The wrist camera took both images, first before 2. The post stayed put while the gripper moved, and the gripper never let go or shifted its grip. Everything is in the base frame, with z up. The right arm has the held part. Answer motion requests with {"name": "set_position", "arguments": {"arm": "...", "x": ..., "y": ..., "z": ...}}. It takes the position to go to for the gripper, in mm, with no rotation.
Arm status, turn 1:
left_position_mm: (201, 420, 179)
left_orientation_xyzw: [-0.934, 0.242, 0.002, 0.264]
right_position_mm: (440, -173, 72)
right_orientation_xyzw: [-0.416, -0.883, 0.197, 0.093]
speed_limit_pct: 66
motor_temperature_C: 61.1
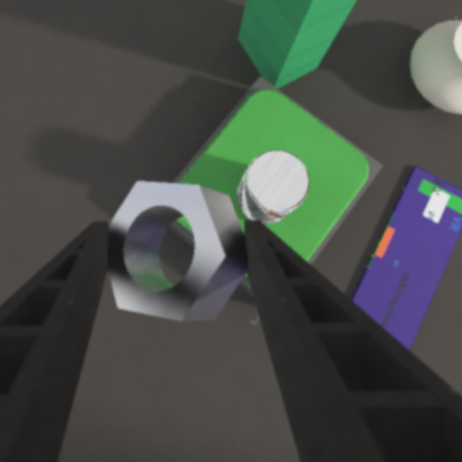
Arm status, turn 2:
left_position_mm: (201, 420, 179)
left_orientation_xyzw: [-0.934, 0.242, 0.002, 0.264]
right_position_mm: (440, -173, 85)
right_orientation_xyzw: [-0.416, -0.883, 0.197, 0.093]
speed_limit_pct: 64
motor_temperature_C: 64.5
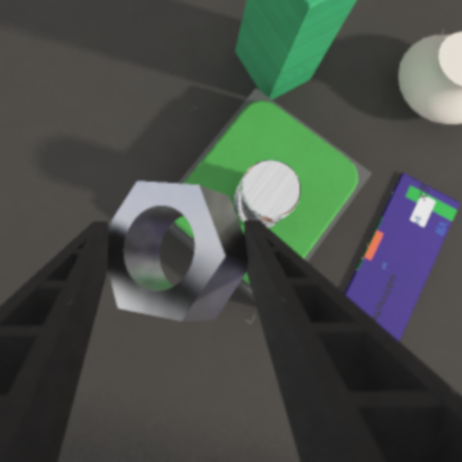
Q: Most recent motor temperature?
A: 64.5 C
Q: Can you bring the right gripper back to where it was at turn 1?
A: {"name": "set_position", "arguments": {"arm": "right", "x": 440, "y": -173, "z": 72}}
